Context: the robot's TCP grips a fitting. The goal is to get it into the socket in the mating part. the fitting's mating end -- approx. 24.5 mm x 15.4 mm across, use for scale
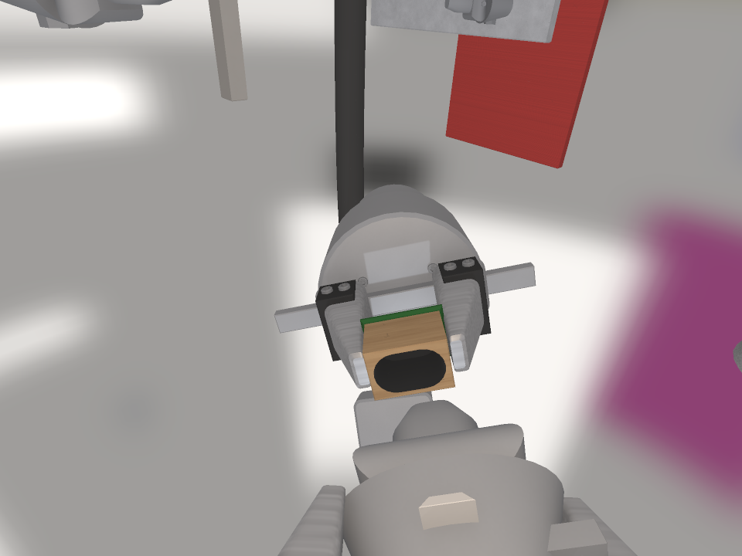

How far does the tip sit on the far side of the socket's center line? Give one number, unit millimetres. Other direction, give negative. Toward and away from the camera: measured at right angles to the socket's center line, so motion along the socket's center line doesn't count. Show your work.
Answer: Tip at (431, 413), socket at (409, 371)
Gap along the axis ≈ 20.0 mm
Pushed straight in, it lands at (425, 375)
Its miss has a component of 5.4 px away from the camera
Scale that way ≈ 2.43 px/mm
Offset = 5.4 / 2.43 = 2.2 mm
Answer: 2.2

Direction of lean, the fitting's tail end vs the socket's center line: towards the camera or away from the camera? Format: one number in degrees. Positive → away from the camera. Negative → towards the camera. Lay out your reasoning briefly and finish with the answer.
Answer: Tip at (431, 413)
30 mm back along its center line: (446, 496)
If it were straight, that would be at (445, 498)
The difference has a component of 1.8 px towards the camera
At about 3.06 px/mm, that's 1.8 / 3.06 = 0.6 mm
Its tail end leans asin(0.6 / 30) = 1° that way, so its tip points away from the camera
Answer: -1

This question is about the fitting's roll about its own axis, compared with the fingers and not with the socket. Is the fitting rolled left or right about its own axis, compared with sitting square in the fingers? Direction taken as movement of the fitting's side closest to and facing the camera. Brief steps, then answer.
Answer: Across its tip, its midline runs from (407, 417) to (455, 410)
Square in the fingers, that would run from (407, 412) to (455, 415)
So it's rolled about 14° left
Answer: left
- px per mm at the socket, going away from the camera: 2.4
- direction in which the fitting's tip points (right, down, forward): [0.01, -0.36, 0.93]
